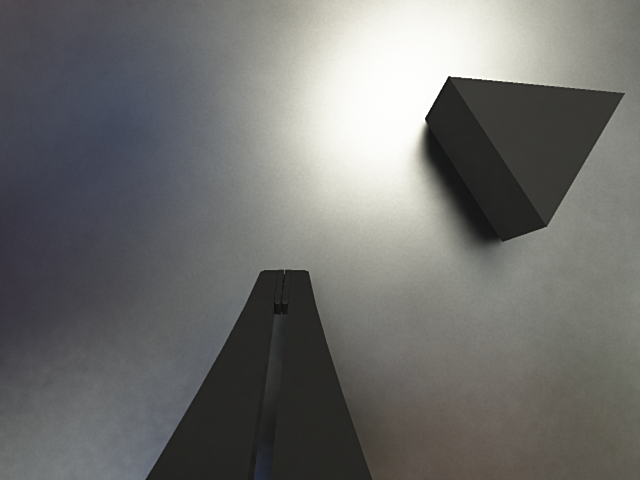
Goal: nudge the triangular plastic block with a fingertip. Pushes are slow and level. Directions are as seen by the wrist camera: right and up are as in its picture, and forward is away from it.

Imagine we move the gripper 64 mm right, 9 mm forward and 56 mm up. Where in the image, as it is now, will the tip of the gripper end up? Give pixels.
(494, 91)

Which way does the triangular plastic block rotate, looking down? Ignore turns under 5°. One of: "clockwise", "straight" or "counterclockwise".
clockwise

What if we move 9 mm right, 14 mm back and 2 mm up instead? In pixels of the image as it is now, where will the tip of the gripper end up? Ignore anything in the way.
(315, 272)

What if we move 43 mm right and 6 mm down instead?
(434, 296)

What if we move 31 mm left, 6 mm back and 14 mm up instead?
(169, 225)
